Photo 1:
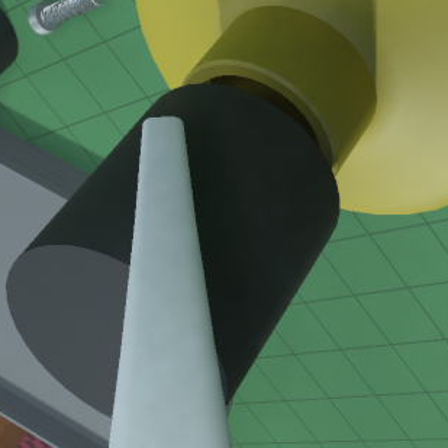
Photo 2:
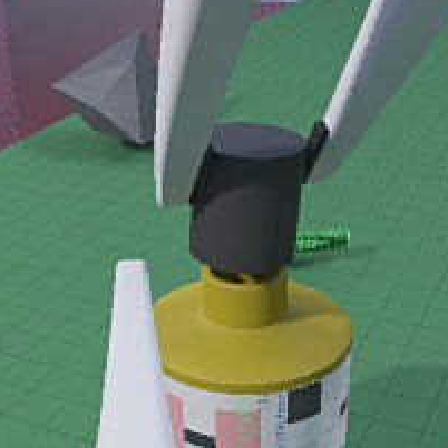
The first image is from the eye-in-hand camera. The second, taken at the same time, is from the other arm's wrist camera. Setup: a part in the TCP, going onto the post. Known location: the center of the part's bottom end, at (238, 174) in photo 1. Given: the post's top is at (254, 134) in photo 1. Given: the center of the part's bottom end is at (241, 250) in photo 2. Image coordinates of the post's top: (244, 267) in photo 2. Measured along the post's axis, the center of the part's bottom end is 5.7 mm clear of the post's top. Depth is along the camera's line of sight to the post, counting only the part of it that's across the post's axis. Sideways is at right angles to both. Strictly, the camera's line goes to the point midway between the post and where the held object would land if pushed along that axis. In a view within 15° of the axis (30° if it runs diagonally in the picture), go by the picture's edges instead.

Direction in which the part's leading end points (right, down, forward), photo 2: [-0.03, 0.88, 0.48]
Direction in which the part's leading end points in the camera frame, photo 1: [0.46, -0.56, 0.69]

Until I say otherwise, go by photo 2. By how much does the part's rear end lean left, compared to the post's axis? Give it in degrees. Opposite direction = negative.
-4
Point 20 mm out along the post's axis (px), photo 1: (173, 242)
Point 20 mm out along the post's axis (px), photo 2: (244, 197)

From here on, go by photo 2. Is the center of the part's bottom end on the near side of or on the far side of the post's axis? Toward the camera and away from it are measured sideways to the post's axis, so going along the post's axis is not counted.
Near side

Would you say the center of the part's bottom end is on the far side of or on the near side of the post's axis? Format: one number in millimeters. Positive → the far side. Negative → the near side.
-1
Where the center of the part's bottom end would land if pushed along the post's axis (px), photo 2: (241, 270)
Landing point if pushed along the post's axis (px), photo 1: (260, 145)
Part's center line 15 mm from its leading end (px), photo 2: (245, 196)
